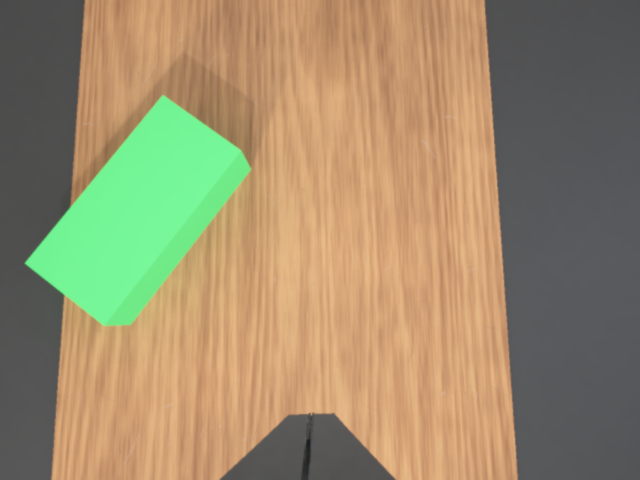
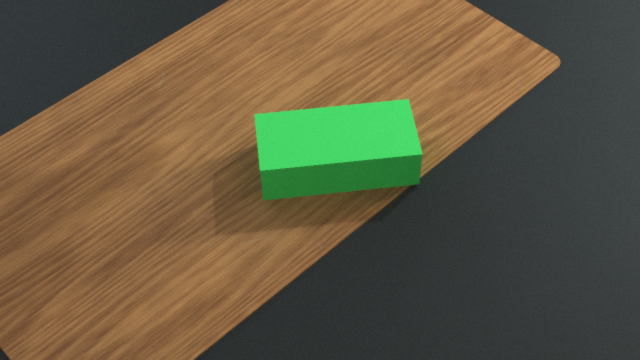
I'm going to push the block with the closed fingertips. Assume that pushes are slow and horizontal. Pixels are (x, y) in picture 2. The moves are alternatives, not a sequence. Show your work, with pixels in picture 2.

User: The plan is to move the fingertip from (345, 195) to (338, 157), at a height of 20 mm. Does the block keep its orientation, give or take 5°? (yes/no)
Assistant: Center of mass: (336, 149)
The line of the push goes through the center of mass.
That leaves almost no lever to turn it.
Answer: yes

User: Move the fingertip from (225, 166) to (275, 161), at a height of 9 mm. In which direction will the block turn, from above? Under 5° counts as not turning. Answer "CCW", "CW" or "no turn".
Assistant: Center of mass: (336, 149)
The line of the push goes through the center of mass.
That leaves almost no lever to turn it.
Answer: no turn

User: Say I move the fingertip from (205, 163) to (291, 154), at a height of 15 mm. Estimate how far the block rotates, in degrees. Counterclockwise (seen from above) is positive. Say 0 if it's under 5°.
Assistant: Center of mass: (336, 149)
The line of the push goes through the center of mass.
That leaves almost no lever to turn it.
Answer: 0
